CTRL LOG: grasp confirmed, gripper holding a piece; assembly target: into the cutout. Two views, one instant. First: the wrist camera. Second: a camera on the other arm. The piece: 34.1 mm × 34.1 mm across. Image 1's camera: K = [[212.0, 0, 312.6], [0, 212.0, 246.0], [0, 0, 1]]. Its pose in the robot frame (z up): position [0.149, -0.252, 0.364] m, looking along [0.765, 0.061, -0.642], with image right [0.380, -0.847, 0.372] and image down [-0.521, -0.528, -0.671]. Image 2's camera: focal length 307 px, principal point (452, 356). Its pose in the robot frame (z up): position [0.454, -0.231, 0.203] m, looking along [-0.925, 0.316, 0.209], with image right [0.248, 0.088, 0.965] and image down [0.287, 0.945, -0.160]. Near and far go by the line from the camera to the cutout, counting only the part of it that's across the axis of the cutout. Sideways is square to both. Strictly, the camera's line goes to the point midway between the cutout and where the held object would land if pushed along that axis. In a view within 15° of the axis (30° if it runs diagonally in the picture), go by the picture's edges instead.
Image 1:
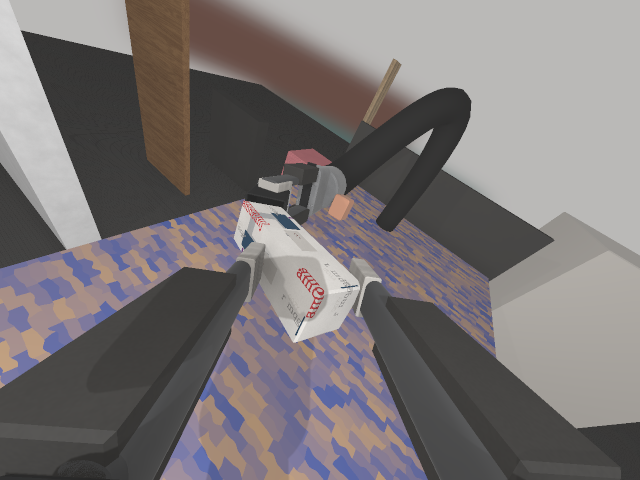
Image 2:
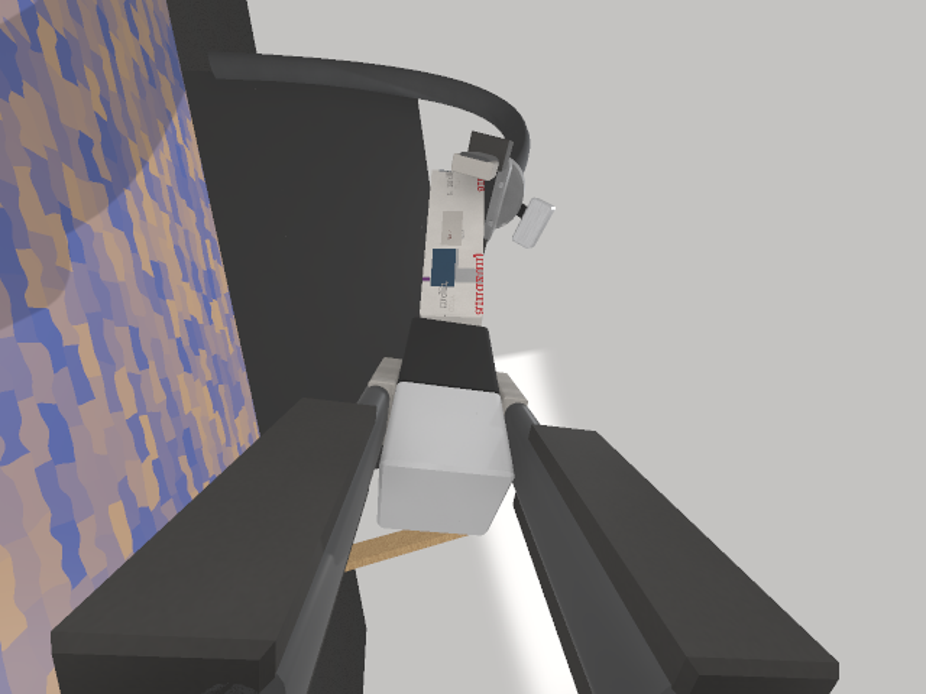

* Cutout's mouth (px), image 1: (263, 215)
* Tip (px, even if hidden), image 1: (257, 221)
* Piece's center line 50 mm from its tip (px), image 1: (283, 254)
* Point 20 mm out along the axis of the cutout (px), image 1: (259, 222)
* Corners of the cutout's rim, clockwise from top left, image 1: (247, 194), (283, 202), (278, 234), (244, 227)
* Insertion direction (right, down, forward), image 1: [-0.01, -0.46, 0.89]
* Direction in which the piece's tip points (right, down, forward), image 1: [-0.54, -0.54, 0.65]
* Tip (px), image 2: (451, 329)
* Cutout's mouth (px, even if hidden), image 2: (445, 353)
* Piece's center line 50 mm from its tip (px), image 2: (454, 258)
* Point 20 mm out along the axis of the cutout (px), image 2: (445, 333)
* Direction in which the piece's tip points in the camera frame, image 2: [-0.04, 0.94, -0.34]
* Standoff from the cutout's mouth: 26.3 mm
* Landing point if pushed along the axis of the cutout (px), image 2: (451, 355)
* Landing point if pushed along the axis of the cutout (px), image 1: (263, 212)

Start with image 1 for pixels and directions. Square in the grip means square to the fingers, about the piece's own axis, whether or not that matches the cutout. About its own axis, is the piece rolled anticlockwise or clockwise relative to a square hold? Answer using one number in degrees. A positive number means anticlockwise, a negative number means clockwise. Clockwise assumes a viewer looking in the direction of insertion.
-13

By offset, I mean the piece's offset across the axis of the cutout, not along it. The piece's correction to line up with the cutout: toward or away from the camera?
Away

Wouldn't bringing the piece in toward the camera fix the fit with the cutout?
No

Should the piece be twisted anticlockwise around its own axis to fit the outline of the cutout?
Yes

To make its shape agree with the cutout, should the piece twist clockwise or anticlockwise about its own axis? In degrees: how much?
Anticlockwise, 10°

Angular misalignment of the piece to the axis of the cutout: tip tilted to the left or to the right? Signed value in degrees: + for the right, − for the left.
-32

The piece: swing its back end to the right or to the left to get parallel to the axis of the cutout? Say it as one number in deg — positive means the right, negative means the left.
-32

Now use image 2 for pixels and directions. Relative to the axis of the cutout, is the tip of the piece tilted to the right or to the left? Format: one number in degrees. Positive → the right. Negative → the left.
-1
